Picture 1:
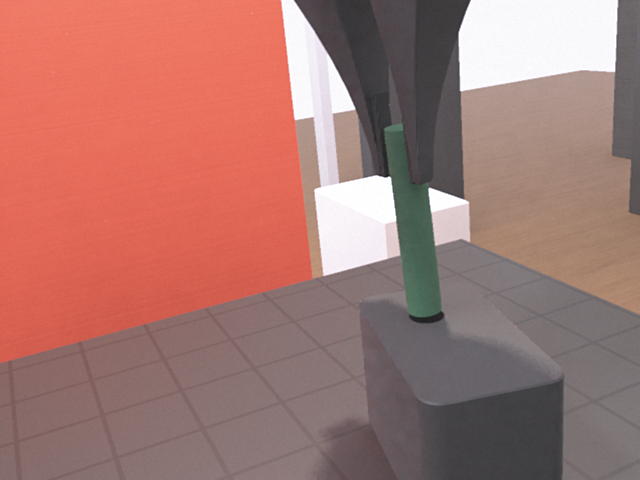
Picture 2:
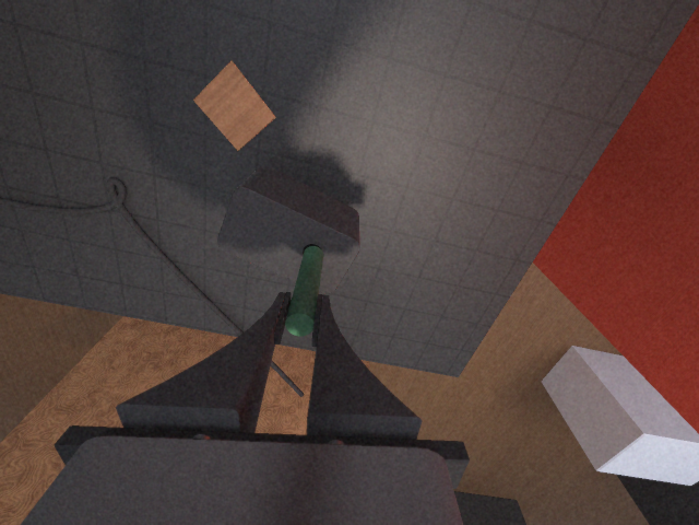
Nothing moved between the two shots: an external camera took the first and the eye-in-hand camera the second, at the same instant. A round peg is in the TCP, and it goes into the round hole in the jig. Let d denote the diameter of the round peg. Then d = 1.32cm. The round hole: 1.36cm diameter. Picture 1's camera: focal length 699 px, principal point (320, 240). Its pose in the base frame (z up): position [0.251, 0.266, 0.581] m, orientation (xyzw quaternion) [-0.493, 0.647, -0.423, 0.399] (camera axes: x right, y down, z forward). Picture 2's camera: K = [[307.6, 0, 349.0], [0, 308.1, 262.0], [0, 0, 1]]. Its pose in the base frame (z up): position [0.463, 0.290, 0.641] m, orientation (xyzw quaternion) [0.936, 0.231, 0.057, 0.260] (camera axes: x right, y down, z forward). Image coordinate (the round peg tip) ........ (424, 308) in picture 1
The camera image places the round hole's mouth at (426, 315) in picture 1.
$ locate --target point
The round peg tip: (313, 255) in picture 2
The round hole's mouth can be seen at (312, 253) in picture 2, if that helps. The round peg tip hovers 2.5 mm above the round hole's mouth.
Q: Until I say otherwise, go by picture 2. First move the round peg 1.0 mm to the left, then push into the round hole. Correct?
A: No. Tilt the round peg's rear end 3 degrees further from the camera, pivoting on its tip. Then make that move, and slide it straight in.
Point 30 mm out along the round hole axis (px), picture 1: (422, 242)
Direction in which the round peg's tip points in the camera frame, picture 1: [0.16, 0.93, 0.33]
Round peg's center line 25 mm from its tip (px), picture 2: (309, 274)
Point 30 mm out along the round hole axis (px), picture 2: (306, 278)
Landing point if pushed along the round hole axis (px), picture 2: (314, 253)
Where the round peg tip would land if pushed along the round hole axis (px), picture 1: (425, 314)
